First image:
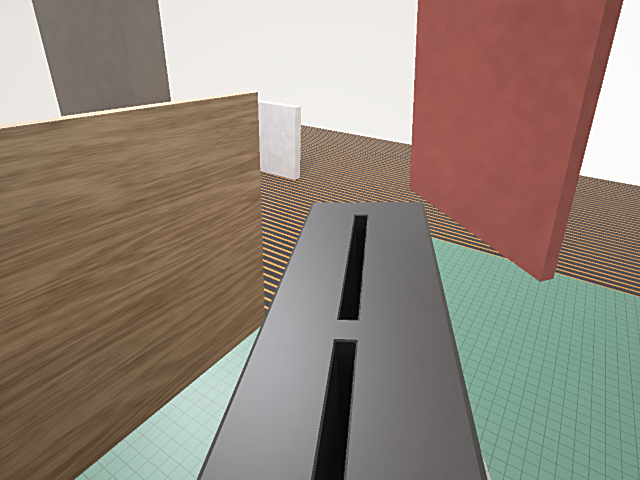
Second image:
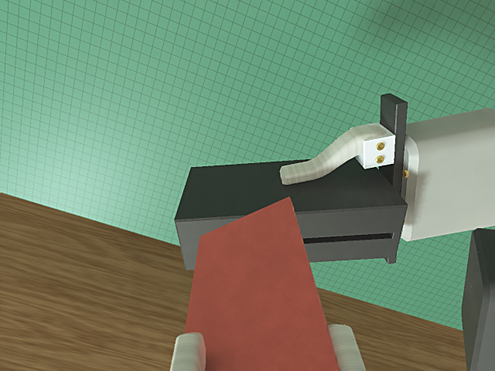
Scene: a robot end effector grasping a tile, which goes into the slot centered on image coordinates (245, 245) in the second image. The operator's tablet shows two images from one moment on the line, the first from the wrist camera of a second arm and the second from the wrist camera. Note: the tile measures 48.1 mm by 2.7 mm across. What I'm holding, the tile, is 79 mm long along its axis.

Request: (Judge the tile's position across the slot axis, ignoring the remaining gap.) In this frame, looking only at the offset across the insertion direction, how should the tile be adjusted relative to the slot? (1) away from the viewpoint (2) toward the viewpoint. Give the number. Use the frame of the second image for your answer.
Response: 1
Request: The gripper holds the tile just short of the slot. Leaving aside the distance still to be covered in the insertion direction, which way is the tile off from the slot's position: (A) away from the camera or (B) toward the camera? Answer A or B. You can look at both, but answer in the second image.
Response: B
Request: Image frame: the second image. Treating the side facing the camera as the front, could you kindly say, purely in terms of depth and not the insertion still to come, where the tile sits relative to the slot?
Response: In front of it
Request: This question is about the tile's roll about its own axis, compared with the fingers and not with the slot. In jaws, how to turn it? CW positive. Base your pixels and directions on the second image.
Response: +24°
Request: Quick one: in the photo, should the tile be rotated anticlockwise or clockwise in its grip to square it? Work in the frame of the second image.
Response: It should be rotated clockwise in its grip.
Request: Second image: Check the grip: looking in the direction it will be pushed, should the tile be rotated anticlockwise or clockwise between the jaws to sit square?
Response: It should be rotated clockwise between the jaws.
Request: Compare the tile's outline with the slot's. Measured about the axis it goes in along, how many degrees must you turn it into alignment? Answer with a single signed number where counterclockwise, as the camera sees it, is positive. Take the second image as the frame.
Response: -24 degrees
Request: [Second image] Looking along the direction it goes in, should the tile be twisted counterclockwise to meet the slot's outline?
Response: No.
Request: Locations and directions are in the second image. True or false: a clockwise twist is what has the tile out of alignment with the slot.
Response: False
